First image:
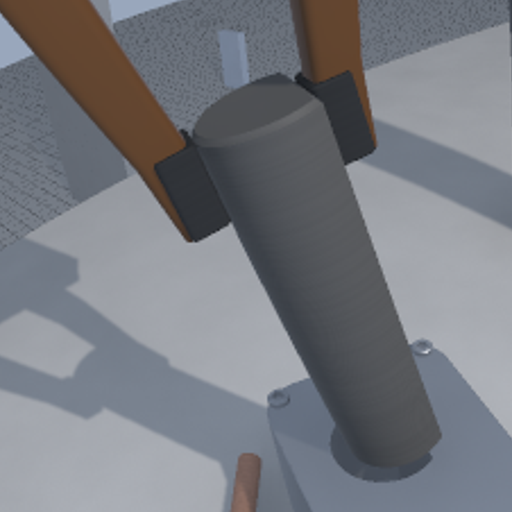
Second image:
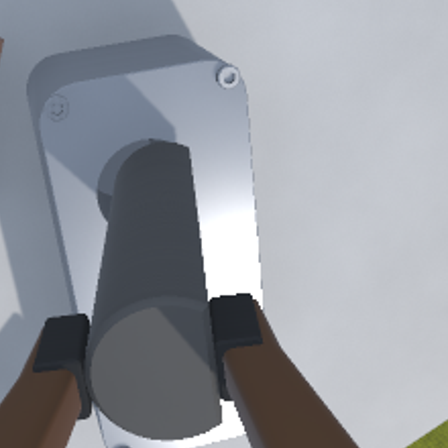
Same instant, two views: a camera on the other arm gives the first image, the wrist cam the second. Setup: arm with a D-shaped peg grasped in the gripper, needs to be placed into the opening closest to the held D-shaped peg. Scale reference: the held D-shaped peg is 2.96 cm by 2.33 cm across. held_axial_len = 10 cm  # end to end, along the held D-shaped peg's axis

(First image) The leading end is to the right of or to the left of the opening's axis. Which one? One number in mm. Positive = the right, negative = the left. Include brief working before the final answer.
Leading end at (397, 426), opening at (384, 439)
Gap along the axis ≈ 3.2 mm
Pushed straight in, it lands at (397, 433)
Its miss has a component of 13.8 px to the right
Scale that way ≈ 3.55 px/mm
Offset = 13.8 / 3.55 = 3.9 mm
Final answer: +3.9

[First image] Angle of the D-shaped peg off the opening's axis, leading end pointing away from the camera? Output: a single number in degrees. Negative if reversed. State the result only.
+2

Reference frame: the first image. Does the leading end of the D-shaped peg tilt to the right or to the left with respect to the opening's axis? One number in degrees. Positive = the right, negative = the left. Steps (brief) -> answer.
Leading end at (397, 426)
50 mm back along its center line: (339, 292)
If it were straight, that would be at (388, 279)
The difference has a component of 49.6 px to the left
At about 4.36 px/mm, that's 49.6 / 4.36 = 11.4 mm
Its rear end leans asin(11.4 / 50) = 13° that way, so its leading end points to the right
Final answer: +13

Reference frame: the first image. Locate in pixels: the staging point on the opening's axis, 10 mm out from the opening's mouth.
(381, 414)

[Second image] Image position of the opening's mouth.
(148, 190)

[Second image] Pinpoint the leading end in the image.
(165, 191)

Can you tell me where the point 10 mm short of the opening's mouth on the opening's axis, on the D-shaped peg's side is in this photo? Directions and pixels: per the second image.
(156, 202)

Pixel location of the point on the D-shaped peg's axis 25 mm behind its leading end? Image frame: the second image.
(166, 222)

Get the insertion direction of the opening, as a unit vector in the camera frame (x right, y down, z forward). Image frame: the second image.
[-0.26, -0.43, 0.86]

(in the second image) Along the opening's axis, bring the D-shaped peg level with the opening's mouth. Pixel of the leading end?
(162, 187)

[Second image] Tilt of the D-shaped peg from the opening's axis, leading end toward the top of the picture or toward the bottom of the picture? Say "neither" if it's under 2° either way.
neither
